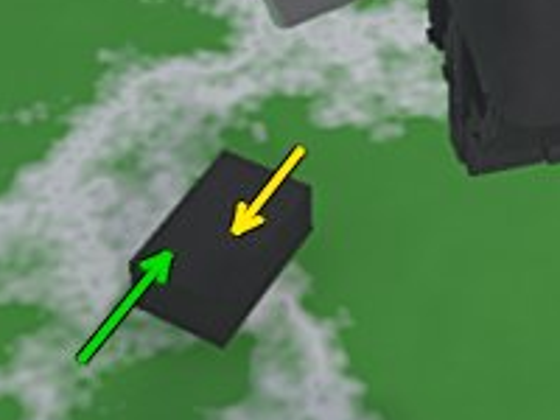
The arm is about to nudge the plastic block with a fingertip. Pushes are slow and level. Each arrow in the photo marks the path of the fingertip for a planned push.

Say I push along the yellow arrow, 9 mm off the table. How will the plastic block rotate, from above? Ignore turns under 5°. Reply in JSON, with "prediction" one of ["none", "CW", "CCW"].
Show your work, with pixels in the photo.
The push goes from (300, 150) to (237, 230).
In the photo, it goes mostly down.
The center of mass is at (223, 245).
The push's line passes through the center of mass.
Pushing down, through the center of mass, slides it with almost no turn.
Answer: {"prediction": "none"}
